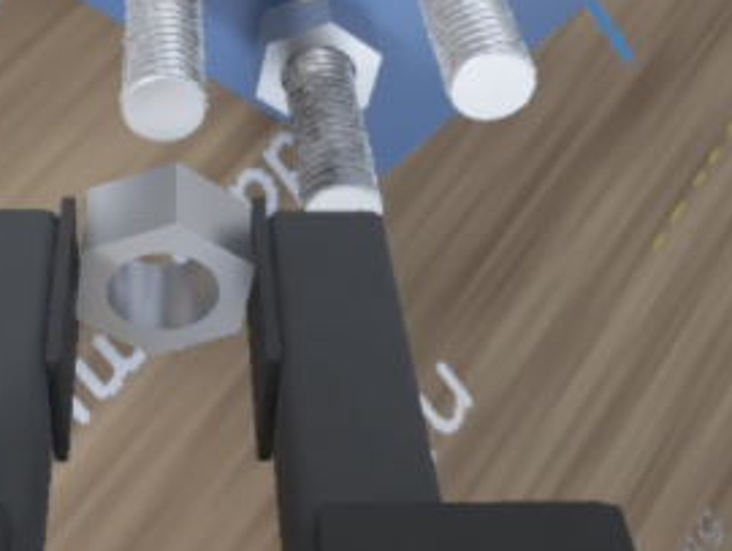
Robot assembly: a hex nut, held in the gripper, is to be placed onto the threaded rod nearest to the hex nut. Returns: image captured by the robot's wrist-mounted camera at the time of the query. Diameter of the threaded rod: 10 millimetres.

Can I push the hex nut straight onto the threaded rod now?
Yes. It's lined up and straight, so guide it straight on.
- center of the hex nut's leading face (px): (163, 227)
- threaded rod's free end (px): (163, 110)
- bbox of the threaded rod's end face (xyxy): [121, 76, 206, 142]
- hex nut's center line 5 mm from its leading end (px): (163, 265)
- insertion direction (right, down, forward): [-0.01, -0.59, 0.80]
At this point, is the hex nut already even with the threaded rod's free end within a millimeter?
no
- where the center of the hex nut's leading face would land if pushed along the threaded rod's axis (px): (163, 110)
